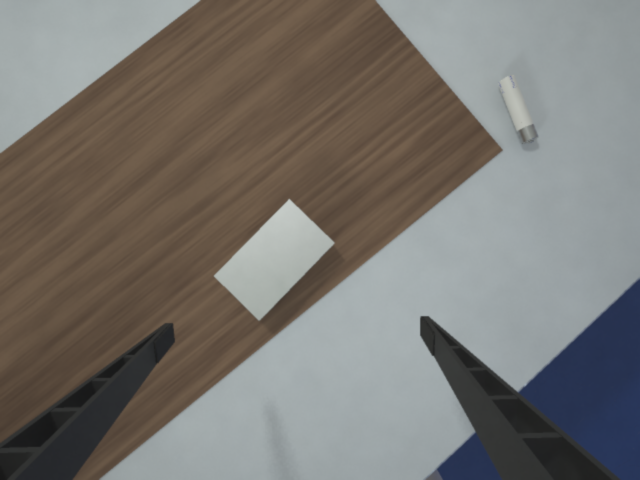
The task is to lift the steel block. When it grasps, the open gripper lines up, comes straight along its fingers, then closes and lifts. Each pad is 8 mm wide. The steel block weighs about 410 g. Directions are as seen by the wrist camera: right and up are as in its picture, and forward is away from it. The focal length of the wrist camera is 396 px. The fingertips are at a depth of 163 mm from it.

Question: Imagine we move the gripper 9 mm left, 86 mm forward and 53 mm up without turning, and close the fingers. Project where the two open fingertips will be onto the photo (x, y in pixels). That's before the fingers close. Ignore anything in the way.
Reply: (211, 216) and (371, 211)

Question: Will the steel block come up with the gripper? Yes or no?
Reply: No

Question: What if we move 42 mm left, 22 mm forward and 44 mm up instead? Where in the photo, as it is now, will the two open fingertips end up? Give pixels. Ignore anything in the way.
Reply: (102, 226) and (318, 220)

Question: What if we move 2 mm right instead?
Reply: (180, 331) and (425, 324)

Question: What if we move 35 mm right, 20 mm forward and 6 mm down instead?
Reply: (265, 334) and (483, 328)

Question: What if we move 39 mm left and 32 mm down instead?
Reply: (80, 409) and (326, 402)
